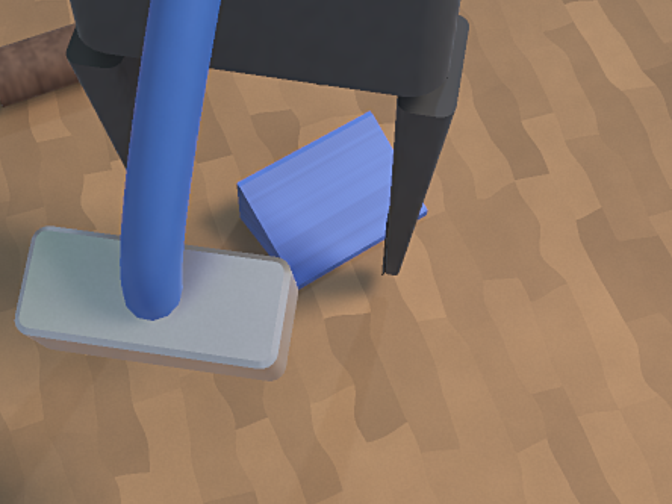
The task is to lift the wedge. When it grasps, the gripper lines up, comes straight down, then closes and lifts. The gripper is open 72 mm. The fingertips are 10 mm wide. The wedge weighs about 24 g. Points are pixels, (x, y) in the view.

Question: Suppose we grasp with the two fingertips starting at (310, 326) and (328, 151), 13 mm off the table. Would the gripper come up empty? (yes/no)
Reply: yes
